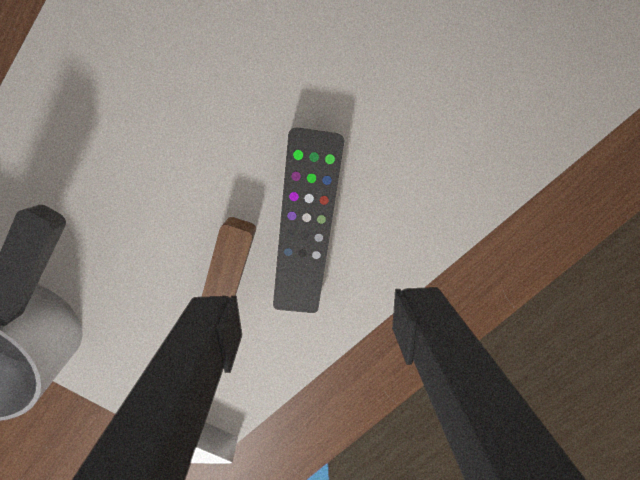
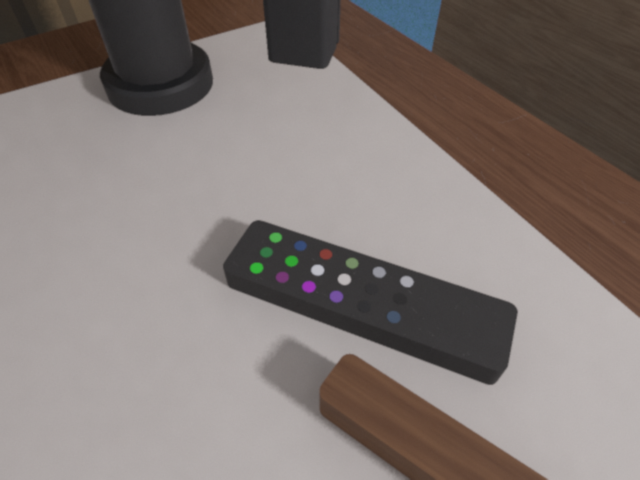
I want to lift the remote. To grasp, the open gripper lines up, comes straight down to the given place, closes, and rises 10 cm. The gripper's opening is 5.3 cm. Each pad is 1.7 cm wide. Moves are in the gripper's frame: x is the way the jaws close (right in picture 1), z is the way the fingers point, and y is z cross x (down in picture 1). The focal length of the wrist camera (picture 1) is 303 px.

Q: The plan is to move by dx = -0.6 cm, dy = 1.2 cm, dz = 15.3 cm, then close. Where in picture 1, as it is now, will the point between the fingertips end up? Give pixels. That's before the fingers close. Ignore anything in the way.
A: [306, 216]

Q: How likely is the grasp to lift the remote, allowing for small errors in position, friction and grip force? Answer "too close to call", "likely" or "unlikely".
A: likely

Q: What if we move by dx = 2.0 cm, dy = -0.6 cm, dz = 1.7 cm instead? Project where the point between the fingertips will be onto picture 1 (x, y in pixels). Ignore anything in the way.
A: [365, 271]

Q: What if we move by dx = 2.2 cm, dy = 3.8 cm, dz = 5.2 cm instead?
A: [356, 312]

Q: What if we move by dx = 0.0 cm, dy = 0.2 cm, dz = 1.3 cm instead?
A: [316, 297]

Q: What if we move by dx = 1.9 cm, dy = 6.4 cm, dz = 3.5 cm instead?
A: [354, 373]

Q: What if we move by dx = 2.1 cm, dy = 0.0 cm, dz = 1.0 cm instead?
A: [372, 293]

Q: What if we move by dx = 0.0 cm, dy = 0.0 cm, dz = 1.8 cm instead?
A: [315, 285]

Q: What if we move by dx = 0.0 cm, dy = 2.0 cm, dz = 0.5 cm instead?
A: [318, 348]

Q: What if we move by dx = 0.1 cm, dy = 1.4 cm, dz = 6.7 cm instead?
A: [316, 263]
